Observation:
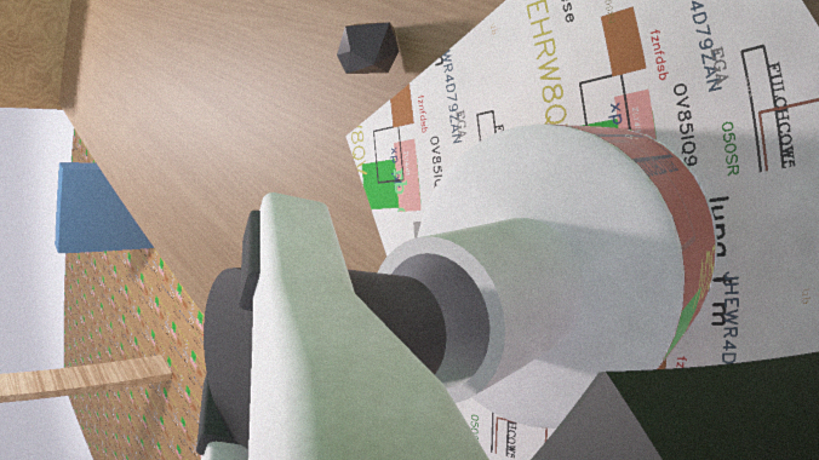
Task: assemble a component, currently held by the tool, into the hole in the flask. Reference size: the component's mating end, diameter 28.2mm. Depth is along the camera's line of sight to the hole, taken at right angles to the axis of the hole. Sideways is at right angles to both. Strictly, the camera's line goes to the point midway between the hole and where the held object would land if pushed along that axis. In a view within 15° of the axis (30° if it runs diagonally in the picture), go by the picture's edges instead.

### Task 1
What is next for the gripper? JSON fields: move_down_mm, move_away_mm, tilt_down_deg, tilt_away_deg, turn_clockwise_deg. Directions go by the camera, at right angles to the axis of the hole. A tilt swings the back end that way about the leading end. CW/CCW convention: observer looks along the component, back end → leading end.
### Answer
{"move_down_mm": 0.0, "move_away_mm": 0.0, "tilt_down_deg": 5, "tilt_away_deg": -4, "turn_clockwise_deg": 0}
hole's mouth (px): (431, 322)
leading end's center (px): (405, 331)
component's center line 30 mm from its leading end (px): (265, 355)
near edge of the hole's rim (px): (485, 301)
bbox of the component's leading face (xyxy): [370, 276, 446, 385]
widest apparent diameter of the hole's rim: 137 px
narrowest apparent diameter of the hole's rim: 105 px
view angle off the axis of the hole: 42.1°
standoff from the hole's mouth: 7.7 mm
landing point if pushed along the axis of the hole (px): (431, 322)
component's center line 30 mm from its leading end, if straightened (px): (275, 370)
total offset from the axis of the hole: 0.0 mm
